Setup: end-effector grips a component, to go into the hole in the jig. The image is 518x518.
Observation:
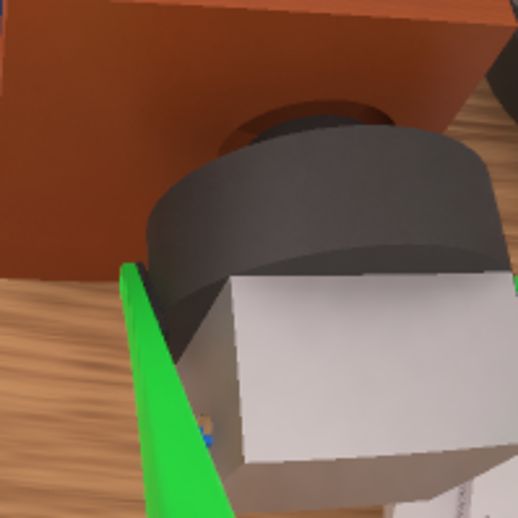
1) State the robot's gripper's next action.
It's lined up and straight, so slide it straight in.
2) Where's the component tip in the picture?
(310, 152)
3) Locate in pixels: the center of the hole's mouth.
(308, 151)
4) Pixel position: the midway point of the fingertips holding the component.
(311, 268)
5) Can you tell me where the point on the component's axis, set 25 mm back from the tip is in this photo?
(329, 286)
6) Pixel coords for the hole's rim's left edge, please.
(218, 167)
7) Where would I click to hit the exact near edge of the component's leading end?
(304, 117)
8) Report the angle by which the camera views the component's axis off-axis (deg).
60
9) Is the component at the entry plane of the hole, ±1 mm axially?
Yes
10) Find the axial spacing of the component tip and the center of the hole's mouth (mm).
0.6
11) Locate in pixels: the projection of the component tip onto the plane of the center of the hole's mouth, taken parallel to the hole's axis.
(309, 149)
